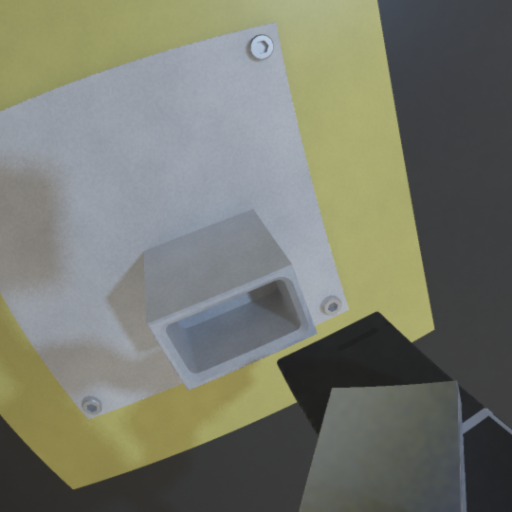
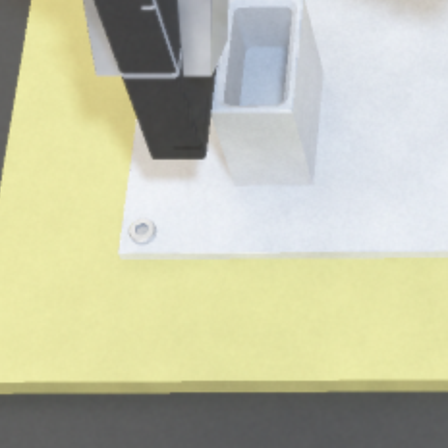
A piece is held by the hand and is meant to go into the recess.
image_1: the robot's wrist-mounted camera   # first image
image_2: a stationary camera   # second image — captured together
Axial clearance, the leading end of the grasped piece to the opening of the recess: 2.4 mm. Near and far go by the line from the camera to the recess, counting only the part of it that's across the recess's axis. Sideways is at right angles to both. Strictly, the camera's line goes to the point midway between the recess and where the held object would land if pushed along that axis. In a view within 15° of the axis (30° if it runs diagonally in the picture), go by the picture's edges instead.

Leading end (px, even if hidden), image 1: (334, 353)
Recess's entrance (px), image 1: (236, 332)
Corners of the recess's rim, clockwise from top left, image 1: (163, 330), (285, 280), (304, 330), (193, 379)
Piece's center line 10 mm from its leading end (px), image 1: (354, 378)
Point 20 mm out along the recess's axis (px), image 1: (263, 393)
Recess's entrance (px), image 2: (257, 52)
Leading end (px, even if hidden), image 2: (184, 112)
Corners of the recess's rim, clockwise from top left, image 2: (233, 4), (292, 3), (282, 102), (221, 102)
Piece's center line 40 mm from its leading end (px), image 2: (154, 22)
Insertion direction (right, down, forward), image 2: [0.01, 0.54, 0.84]
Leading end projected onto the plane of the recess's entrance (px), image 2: (186, 117)
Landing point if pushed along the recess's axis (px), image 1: (330, 347)
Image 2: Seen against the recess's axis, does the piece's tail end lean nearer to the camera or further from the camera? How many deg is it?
Nearer, 1°
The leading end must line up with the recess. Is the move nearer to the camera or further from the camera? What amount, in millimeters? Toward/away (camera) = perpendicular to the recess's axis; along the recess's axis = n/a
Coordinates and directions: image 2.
Further, 11.7 mm
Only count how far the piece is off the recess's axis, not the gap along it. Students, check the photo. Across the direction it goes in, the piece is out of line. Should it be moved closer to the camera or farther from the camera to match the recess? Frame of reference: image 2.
Farther
